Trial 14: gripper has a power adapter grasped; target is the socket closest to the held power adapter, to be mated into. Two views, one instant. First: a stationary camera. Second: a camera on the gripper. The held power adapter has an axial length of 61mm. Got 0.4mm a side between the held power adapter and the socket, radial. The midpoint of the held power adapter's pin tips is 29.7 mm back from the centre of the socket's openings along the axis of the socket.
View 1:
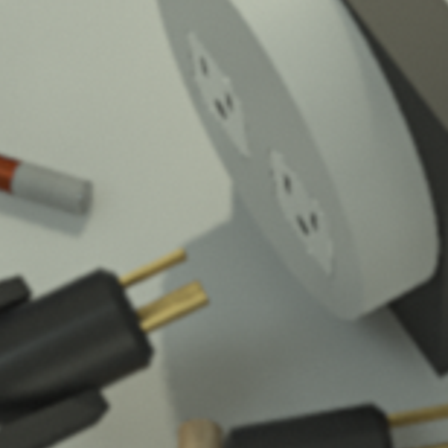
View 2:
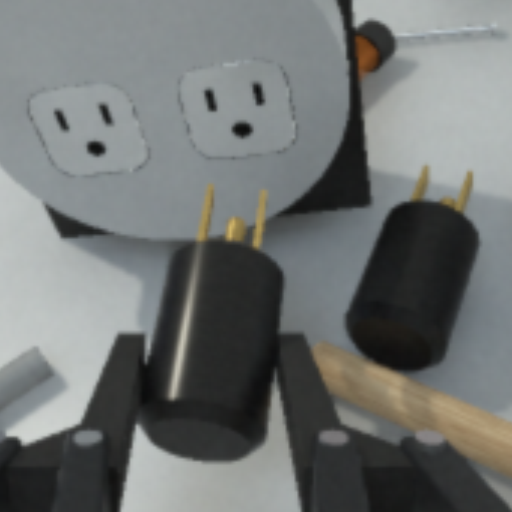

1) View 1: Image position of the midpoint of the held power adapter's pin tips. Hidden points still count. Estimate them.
[199, 281]

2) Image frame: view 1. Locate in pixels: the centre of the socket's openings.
[301, 213]

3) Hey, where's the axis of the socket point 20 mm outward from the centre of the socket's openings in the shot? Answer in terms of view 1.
[231, 250]

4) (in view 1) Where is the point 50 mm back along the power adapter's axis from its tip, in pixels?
[15, 370]

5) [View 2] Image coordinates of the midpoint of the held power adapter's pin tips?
[237, 207]

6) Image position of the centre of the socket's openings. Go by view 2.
[238, 112]

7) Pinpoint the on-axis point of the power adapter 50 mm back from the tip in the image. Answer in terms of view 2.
[206, 394]

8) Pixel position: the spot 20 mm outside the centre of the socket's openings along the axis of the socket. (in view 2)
[234, 162]

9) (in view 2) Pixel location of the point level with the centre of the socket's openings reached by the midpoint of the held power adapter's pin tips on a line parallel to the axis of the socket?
[241, 130]

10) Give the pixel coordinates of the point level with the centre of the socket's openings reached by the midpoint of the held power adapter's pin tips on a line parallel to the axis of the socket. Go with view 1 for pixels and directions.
[302, 225]

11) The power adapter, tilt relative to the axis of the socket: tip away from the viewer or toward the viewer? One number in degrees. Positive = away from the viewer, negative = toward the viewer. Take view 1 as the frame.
-9

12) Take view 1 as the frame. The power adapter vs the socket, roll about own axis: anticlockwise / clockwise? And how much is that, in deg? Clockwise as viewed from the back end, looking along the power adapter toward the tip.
clockwise, 12 deg

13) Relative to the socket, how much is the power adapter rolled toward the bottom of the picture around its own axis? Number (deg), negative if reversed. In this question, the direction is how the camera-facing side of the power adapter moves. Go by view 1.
12

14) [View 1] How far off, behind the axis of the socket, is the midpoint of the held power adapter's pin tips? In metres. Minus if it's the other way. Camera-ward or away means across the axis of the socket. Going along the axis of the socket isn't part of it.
0.0053

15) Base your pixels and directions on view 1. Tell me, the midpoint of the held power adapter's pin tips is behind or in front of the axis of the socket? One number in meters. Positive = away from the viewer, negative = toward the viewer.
0.0053

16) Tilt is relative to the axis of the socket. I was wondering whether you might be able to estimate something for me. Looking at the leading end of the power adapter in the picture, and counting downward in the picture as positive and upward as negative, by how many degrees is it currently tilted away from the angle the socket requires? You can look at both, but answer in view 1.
+2°

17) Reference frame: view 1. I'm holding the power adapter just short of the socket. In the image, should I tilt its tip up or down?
Up
